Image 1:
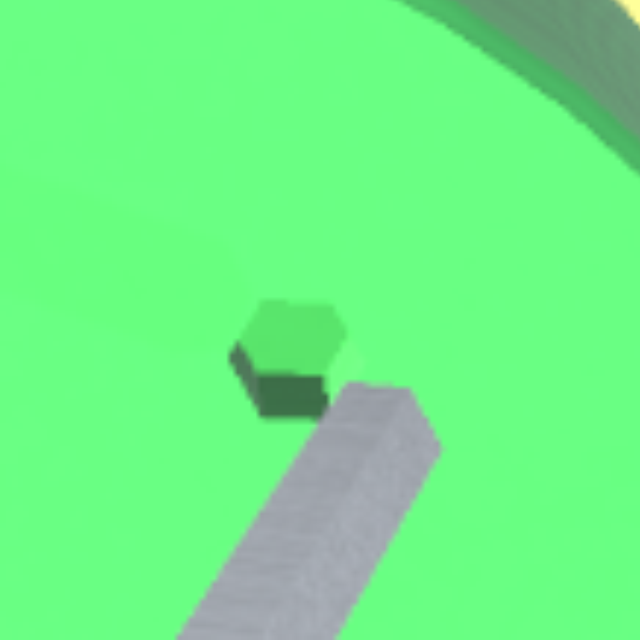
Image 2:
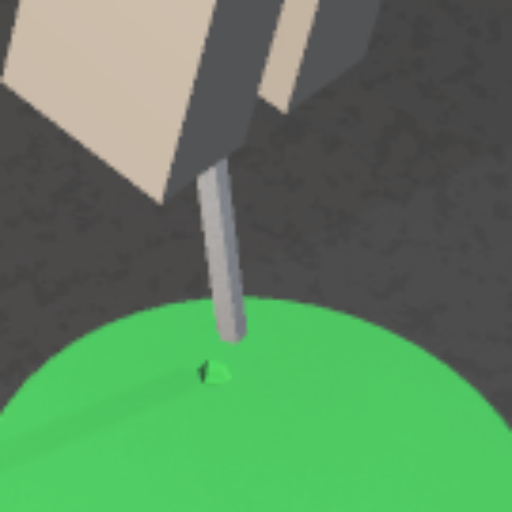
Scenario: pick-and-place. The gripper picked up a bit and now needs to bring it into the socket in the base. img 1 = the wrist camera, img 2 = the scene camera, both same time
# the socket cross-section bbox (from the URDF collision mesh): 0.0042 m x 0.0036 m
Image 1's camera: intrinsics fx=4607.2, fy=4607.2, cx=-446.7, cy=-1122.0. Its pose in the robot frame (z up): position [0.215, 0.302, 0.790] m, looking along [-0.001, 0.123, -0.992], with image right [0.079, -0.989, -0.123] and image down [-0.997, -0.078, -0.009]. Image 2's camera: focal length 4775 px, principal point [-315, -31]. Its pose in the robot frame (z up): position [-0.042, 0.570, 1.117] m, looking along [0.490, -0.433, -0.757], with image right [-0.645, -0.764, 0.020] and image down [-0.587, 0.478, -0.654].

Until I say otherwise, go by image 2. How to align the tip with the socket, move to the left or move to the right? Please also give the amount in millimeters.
Left, 1.2 mm
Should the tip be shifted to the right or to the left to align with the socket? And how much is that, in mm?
Left, 1.2 mm
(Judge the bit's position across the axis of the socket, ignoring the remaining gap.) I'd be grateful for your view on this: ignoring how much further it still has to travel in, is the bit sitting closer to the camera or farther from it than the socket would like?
farther
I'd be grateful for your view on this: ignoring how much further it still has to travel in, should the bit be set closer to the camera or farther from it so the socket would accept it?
closer
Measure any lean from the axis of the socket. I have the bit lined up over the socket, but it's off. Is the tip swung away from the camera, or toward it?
Away from the camera.
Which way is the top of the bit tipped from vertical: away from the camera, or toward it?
toward
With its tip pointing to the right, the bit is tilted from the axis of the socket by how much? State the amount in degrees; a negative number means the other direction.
+8
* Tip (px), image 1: [379, 439]
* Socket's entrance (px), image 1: [296, 360]
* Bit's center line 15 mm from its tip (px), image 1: [276, 607]
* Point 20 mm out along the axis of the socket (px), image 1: [324, 596]
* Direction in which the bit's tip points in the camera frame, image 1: [0.35, 0.03, 0.94]
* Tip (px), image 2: [232, 331]
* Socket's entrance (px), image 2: [214, 373]
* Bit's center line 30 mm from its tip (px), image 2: [216, 210]
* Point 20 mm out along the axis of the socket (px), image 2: [231, 274]
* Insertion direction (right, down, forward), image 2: [-0.02, 0.65, 0.76]
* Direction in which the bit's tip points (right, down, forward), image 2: [0.15, 0.53, 0.84]
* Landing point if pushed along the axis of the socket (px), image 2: [226, 364]
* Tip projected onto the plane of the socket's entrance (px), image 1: [367, 366]
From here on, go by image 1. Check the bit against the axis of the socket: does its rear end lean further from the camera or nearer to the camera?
Nearer
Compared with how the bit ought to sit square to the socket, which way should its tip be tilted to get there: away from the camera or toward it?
Toward it
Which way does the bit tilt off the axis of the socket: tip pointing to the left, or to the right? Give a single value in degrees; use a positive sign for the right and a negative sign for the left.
+13
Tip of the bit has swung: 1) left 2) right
2
